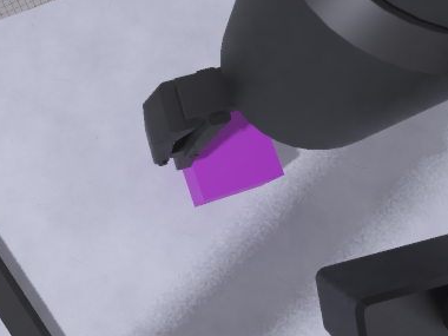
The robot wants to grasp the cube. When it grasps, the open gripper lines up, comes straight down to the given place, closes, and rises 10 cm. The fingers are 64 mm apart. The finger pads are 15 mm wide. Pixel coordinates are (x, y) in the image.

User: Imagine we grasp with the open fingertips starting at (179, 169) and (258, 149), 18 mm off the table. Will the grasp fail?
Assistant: No
